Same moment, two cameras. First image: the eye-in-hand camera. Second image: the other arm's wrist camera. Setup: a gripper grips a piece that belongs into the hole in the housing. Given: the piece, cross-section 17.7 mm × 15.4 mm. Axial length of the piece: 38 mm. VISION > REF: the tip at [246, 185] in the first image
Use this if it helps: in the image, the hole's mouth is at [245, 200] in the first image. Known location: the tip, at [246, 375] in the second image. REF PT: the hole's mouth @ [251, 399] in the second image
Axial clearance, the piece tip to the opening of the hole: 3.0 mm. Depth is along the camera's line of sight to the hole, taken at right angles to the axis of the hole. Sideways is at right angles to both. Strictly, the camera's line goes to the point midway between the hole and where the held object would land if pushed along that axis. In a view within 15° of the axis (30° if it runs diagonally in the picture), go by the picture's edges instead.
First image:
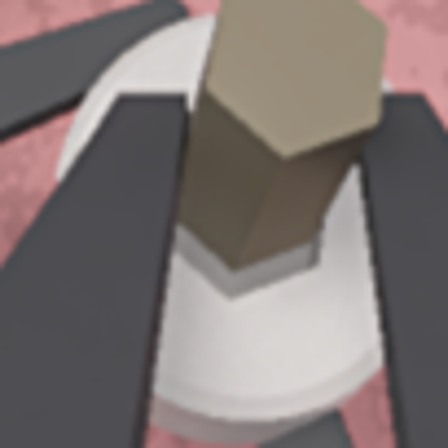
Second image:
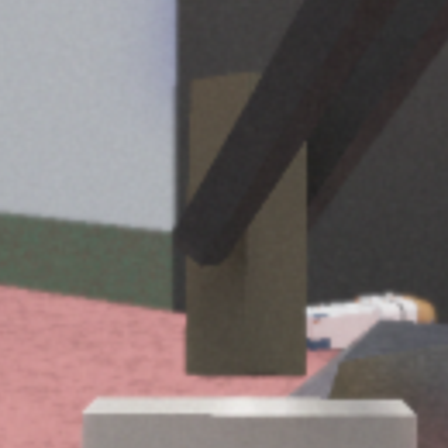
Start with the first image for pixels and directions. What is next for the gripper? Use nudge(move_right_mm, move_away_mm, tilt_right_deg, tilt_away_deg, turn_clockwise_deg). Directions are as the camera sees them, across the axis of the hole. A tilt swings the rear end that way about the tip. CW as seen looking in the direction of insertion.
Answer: nudge(0.4, -0.5, 0, 0, 0)
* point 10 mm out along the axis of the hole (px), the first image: [256, 171]
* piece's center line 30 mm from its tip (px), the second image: [248, 147]
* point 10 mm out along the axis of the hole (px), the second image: [251, 320]
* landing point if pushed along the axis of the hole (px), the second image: [245, 399]
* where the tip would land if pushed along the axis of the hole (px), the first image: [243, 194]
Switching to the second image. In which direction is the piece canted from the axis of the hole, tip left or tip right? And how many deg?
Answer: 0°
